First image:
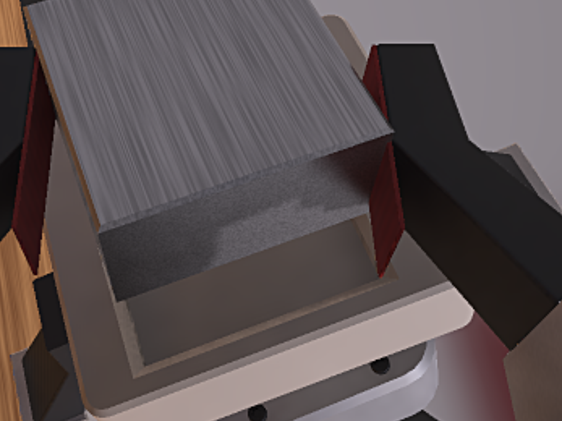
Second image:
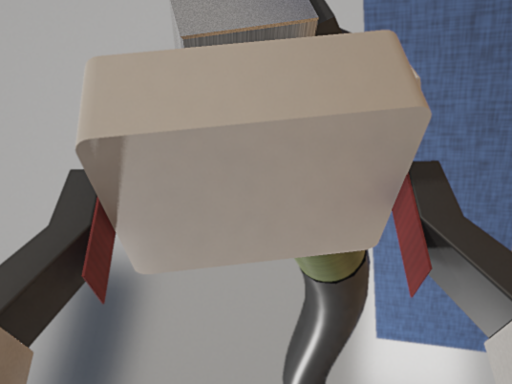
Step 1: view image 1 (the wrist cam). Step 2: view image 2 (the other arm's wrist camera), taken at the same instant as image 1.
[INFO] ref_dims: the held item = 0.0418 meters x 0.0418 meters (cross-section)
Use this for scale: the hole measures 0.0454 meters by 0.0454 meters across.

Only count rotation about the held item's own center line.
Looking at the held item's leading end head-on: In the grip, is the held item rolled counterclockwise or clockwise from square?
Clockwise
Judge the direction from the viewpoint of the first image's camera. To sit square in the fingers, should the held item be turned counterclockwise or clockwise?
Clockwise
